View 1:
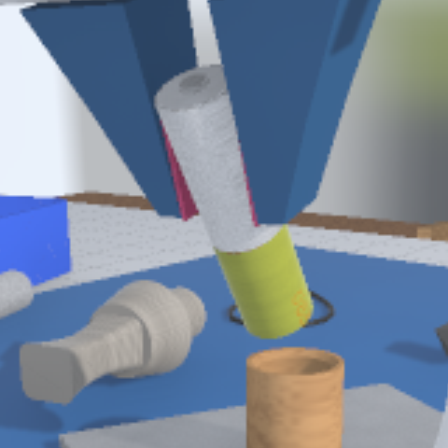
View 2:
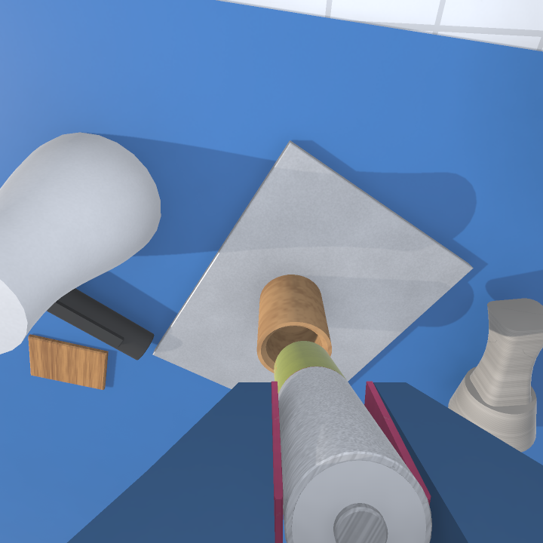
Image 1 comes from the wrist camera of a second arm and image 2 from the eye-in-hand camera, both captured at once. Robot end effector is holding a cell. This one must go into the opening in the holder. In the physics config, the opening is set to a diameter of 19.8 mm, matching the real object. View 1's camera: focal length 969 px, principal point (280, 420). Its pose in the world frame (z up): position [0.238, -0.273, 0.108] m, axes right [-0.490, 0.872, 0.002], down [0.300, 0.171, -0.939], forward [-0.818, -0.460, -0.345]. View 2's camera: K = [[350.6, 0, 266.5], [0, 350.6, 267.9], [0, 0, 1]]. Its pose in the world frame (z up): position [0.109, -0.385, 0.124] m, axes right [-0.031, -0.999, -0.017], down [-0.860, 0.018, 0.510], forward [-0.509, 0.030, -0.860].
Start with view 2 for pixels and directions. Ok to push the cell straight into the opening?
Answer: Not yet. Tilt the cell's rear end 4 deg to the left and 30 deg further from the camera, pivoting on its tip. Shift the cell 2 mm to the left and 5 mm further from the camera. Then slide it straight in.

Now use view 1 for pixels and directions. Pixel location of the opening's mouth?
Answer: (294, 360)

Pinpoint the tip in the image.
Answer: (278, 315)

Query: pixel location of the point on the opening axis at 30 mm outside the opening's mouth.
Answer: (295, 247)

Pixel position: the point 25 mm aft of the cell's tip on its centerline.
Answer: (250, 237)

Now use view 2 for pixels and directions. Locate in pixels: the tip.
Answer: (303, 370)

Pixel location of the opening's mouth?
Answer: (294, 351)

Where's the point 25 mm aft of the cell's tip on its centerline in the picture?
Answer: (314, 401)

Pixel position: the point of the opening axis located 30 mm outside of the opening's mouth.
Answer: (299, 429)

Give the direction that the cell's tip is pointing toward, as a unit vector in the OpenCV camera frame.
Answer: [0.00, -0.01, 1.00]

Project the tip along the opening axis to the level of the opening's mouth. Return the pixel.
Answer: (300, 340)

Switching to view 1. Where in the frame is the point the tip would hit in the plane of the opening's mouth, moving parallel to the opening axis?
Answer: (278, 364)
